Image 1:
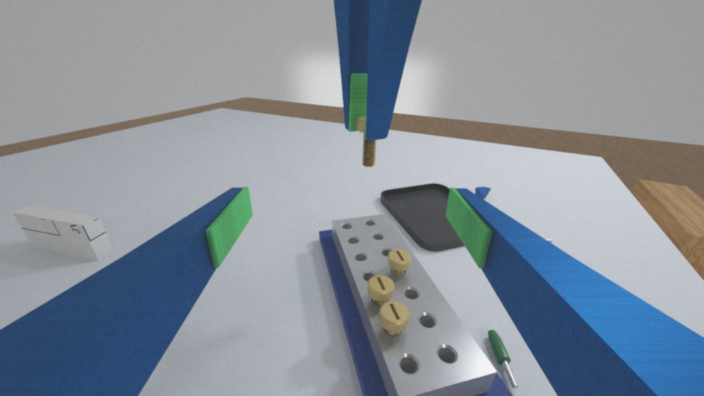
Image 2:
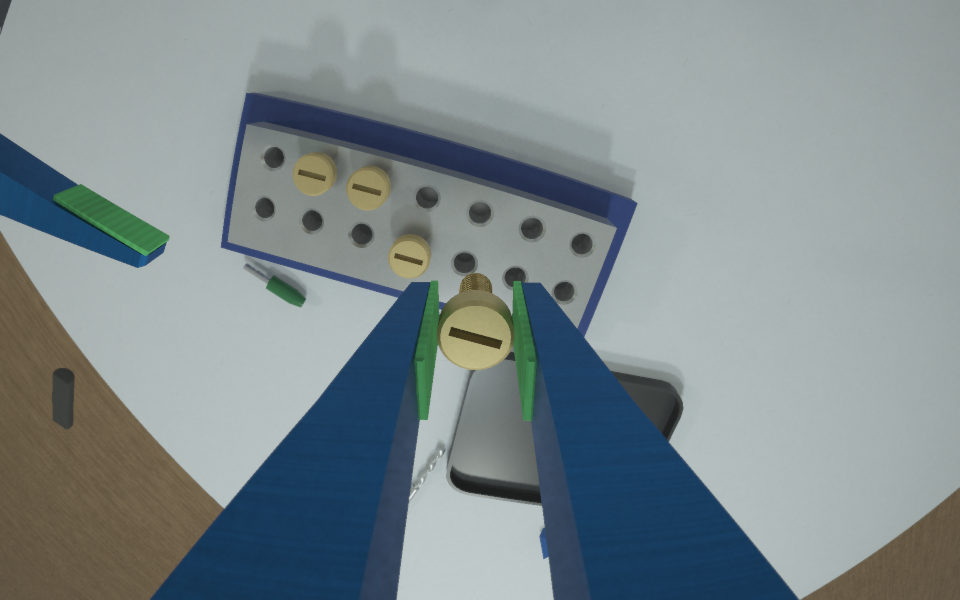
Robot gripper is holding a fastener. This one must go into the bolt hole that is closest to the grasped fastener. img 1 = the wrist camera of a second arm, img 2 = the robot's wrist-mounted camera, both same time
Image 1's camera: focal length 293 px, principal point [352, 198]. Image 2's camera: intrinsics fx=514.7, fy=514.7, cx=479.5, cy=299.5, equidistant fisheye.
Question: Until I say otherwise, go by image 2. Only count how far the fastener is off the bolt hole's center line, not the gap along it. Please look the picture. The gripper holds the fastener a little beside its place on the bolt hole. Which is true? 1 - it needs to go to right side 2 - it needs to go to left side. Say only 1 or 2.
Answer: 1
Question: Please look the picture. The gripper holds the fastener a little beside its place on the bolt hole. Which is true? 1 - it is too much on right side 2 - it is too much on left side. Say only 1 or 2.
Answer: 2
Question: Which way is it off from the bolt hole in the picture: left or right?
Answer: Left
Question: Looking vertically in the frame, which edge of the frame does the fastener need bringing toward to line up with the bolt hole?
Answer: The top edge
